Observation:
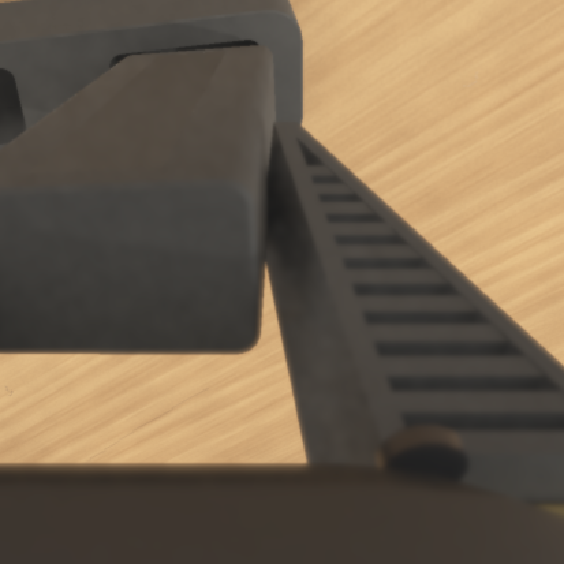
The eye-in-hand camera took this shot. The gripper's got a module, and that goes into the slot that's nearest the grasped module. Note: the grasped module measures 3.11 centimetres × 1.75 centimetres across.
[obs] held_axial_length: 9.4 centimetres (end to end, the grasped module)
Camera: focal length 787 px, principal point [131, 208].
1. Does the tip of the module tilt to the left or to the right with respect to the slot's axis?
right
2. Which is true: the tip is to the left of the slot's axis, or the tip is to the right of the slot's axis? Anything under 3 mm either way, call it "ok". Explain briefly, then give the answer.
Tip at [198, 92], slot at [187, 86]
Gap along the axis ≈ 5.3 mm
Pushed straight in, it lands at [196, 81]
Its miss has a component of 9.8 px to the right
Scale that way ≈ 4.73 px/mm
Offset = 9.8 / 4.73 = 2.1 mm
=> ok
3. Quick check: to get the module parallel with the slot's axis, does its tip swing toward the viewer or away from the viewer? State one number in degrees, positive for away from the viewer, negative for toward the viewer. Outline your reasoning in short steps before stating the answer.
Tip at [198, 92]
50 mm back along its center line: [161, 154]
If it were straight, that would be at [215, 240]
The difference has a component of 80.9 px toward the viewer
At about 5.45 px/mm, that's 80.9 / 5.45 = 14.8 mm
Its rear end leans asin(14.8 / 50) = 17° that way, so its tip points away from the viewer
=> -17
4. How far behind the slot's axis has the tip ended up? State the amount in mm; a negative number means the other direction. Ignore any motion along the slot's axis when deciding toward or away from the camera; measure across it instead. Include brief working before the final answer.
Tip at [198, 92], slot at [187, 86]
Gap along the axis ≈ 5.3 mm
Pushed straight in, it lands at [196, 81]
Its miss has a component of 4.5 px toward the viewer
Scale that way ≈ 4.26 px/mm
Offset = 4.5 / 4.26 = 1.1 mm
=> -1.1
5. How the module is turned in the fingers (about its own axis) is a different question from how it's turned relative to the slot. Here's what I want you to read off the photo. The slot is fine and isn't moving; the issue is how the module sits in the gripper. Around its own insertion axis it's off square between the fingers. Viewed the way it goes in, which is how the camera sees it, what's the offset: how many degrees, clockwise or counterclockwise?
6 degrees counterclockwise
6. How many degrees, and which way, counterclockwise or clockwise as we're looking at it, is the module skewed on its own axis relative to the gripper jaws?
6 degrees counterclockwise
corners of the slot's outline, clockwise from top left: [107, 55], [261, 37], [264, 116], [119, 132]
